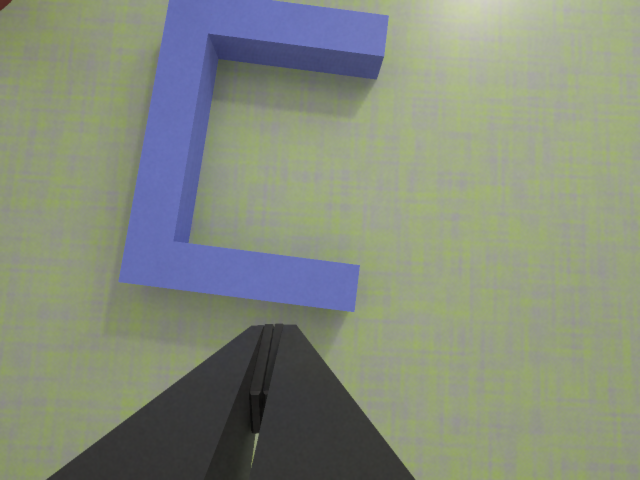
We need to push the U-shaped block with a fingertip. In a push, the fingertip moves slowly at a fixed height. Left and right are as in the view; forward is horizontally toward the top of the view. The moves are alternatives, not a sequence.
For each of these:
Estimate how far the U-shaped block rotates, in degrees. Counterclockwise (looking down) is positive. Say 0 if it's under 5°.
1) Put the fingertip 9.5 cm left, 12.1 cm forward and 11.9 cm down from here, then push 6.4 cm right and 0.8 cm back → -11
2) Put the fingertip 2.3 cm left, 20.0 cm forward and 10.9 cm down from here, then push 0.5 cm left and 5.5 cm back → 0
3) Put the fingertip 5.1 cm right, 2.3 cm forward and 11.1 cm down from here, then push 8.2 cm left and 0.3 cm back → -27
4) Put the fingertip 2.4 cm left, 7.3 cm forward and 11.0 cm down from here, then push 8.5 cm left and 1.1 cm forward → -16
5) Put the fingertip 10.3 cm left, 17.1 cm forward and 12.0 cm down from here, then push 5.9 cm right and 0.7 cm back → -15
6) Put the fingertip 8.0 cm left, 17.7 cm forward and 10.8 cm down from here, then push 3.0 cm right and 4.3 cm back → -13
